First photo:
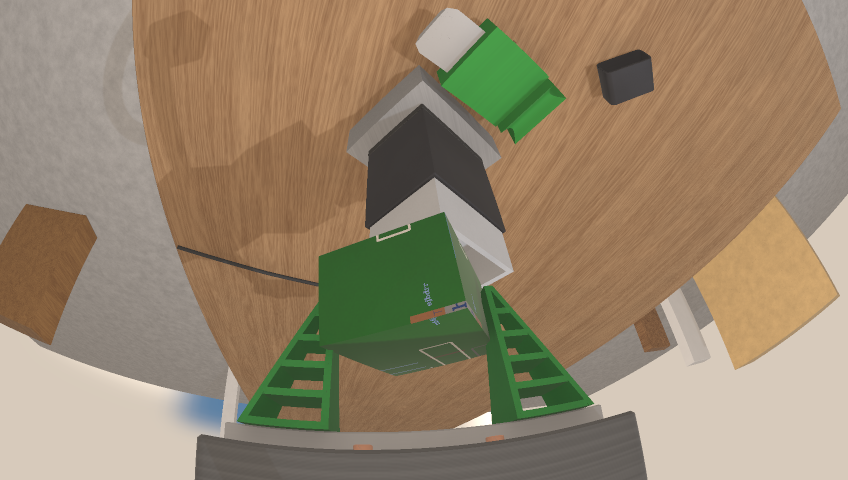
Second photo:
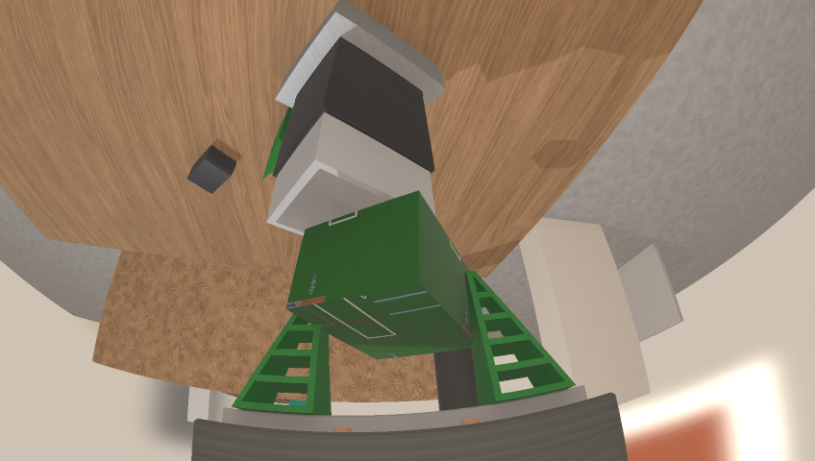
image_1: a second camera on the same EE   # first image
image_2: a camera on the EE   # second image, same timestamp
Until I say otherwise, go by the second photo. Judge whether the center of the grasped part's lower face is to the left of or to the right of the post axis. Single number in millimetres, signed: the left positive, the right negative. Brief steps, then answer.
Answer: Leading end at (395, 254), post at (348, 220)
Gap along the axis ≈ 8.5 mm
Pushed straight on, it lands at (394, 235)
Its miss has a component of 45.8 px to the right
Scale that way ≈ 2.55 px/mm
Offset = 45.8 / 2.55 = 18.0 mm
=> -18.0
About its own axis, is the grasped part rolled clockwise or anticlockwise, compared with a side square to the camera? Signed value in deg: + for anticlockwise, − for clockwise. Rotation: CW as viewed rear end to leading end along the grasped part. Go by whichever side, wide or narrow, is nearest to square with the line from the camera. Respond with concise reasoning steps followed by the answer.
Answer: Across its leading end, its midline runs from (347, 266) to (450, 239)
Square to the camera, that would run from (337, 250) to (453, 256)
So it's rolled about 29° anticlockwise
=> 29
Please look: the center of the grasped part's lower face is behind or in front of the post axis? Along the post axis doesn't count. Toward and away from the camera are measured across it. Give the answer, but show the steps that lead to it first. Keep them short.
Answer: The second photo: leading end at (395, 254), post at (348, 220)
The first photo: leading end at (409, 271), post at (444, 271)
Let g be the gap along the axis, d the offset away from the second photo's camera, and s the offset to the right in the second photo
s ≈ 17.9 mm
In the second photo it looks 12.4 mm out along the axis: 0.82 g + 0.57 d - 0.05 s = 12.4
In the first photo it looks -2.1 mm out along the axis: 0.82 g - 0.54 d - 0.18 s = -2.1
Solving: g = 8.6 mm, d = 11.0 mm
=> Behind
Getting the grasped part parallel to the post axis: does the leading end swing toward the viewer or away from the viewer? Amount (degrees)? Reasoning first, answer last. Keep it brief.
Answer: If it were straight, the grasped part would be seen about 61° from end-on
It's seen about 56° from end-on
Its rear end leans 61 - 56 = 5° toward the viewer, so its leading end points away from the viewer
=> Toward, 5°
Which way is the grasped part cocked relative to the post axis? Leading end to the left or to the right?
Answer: Right
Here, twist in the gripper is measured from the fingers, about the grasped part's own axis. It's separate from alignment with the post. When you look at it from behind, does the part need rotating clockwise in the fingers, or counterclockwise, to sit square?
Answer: clockwise
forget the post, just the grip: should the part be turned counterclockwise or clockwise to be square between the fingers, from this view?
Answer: clockwise
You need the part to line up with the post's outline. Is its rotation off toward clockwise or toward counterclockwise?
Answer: It's off toward clockwise.
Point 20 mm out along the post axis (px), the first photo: (450, 311)
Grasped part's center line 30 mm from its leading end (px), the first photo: (421, 344)
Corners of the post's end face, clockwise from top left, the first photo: (369, 270), (441, 219), (513, 271), (447, 307)
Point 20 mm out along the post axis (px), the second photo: (346, 267)
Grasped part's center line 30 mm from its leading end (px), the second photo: (392, 325)
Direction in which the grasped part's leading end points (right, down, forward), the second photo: [0.02, -0.78, 0.62]
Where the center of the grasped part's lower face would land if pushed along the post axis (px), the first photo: (408, 253)
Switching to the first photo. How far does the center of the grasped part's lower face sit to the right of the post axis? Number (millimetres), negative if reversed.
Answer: -14.5
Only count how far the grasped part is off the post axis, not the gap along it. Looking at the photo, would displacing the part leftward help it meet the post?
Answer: No
